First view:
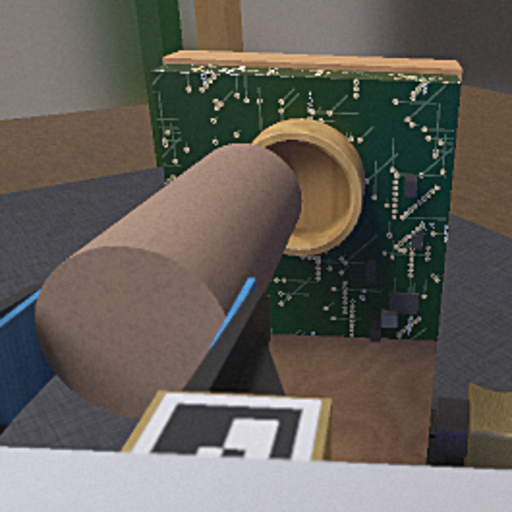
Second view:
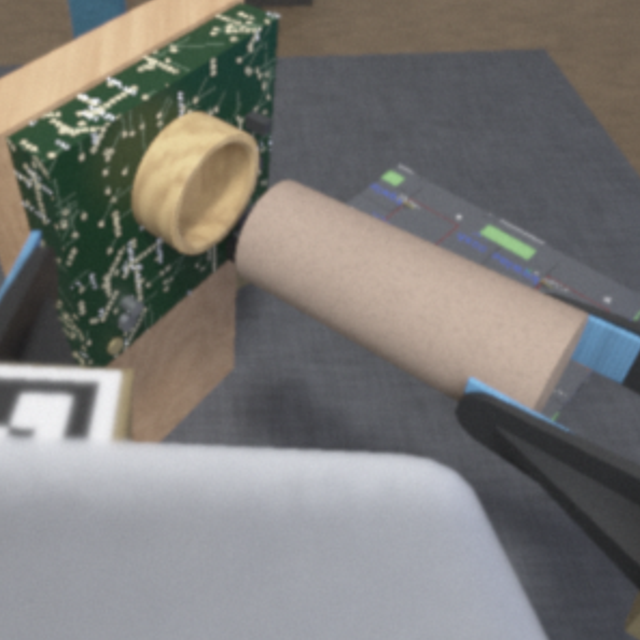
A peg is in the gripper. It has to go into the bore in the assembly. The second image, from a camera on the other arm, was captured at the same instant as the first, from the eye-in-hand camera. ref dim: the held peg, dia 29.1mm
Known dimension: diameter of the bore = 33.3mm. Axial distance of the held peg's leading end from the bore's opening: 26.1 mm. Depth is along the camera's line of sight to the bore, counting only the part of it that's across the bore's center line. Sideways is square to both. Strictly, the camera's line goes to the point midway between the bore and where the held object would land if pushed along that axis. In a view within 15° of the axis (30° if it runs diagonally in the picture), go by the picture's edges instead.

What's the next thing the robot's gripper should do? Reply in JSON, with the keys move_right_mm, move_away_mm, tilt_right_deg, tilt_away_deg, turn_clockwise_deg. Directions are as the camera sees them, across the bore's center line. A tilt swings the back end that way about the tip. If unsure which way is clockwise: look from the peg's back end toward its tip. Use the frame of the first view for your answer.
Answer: {"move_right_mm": 12.1, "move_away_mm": 3.2, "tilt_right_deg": 2, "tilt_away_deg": 3, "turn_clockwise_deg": 0}
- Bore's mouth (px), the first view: [296, 197]
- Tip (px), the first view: [246, 199]
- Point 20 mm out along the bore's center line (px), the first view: [286, 221]
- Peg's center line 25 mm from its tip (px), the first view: [220, 230]
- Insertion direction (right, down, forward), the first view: [0.02, -0.44, 0.90]
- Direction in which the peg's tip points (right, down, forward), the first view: [0.03, -0.38, 0.92]
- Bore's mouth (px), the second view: [218, 195]
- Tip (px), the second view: [270, 231]
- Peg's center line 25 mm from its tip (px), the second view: [352, 273]
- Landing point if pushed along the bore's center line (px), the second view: [197, 189]
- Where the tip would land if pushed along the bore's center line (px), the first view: [265, 169]
